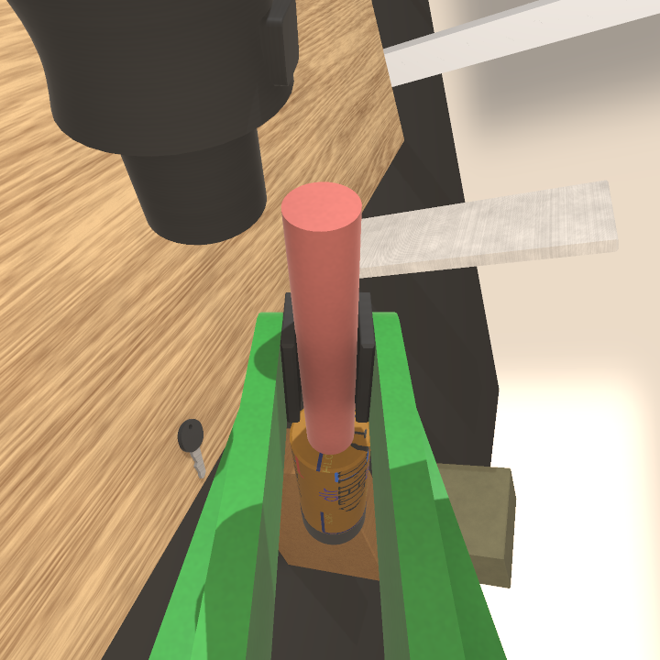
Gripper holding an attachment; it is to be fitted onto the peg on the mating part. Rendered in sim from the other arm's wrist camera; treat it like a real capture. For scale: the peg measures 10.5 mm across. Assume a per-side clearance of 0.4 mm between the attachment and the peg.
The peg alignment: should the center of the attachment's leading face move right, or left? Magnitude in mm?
right, 14.4 mm

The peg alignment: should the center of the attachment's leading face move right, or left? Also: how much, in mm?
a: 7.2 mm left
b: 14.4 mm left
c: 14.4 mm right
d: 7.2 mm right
c

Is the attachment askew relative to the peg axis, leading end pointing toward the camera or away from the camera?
away

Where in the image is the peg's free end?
(321, 205)

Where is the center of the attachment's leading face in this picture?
(206, 204)

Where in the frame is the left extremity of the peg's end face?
(281, 210)

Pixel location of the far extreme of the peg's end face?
(315, 182)

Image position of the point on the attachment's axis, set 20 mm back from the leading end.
(162, 37)

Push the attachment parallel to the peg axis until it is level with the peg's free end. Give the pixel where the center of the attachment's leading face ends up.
(208, 212)

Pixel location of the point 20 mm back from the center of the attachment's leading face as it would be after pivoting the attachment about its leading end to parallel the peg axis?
(164, 32)
